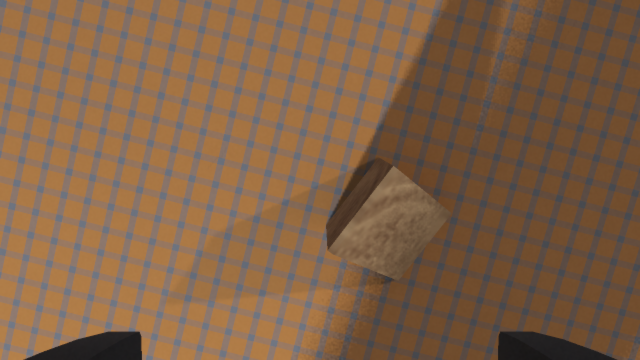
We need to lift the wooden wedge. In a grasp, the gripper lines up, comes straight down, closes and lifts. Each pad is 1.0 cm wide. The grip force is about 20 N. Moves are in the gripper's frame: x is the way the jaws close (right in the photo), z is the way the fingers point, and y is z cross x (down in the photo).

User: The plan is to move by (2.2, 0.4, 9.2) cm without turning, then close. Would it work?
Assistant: No.

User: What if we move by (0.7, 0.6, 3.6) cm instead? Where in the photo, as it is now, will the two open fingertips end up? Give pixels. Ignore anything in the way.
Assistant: (204, 324) and (485, 324)

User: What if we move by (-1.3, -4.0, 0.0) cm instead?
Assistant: (77, 184) and (444, 184)
